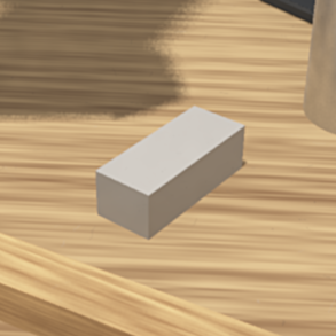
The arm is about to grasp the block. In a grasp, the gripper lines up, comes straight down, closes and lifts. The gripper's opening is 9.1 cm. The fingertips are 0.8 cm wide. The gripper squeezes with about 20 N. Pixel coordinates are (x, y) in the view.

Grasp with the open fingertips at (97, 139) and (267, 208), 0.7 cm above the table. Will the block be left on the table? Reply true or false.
false
